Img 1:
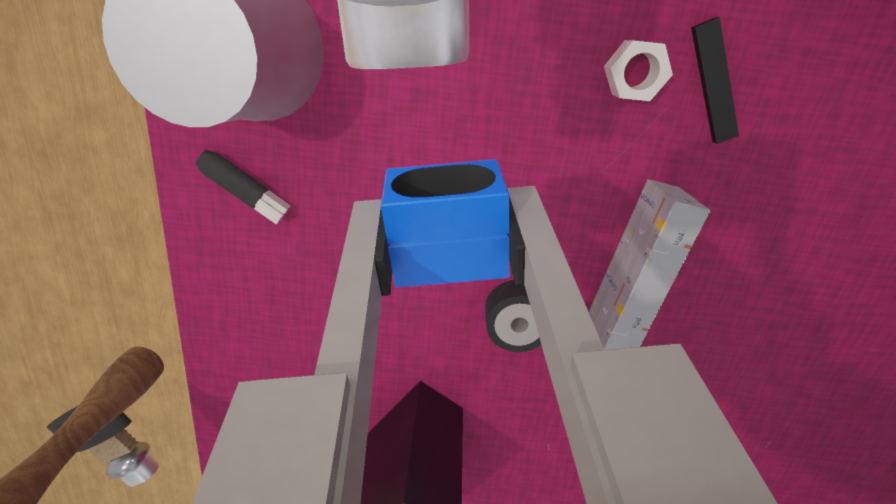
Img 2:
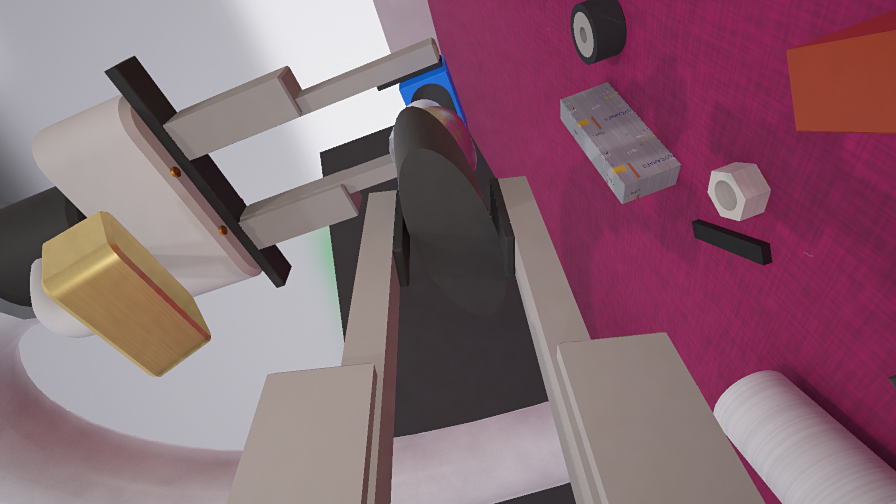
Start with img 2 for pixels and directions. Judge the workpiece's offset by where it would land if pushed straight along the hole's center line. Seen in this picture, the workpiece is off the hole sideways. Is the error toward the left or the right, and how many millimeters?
Toward the left, 4 mm
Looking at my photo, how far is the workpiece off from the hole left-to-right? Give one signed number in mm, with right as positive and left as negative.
-4 mm
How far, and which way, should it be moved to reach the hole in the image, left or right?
4 mm right
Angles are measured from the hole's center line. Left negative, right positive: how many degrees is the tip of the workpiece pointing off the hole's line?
-5°
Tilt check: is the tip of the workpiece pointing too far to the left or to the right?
left
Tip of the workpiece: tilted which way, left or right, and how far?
5° to the left
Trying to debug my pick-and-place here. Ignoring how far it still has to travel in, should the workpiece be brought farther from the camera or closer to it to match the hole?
Farther
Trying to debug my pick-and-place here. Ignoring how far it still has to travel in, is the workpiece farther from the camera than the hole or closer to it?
Closer
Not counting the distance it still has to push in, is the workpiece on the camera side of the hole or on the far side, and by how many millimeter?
On the camera side, 4 mm.
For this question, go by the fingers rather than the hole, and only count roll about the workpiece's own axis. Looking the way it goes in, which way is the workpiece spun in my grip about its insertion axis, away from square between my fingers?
Counterclockwise
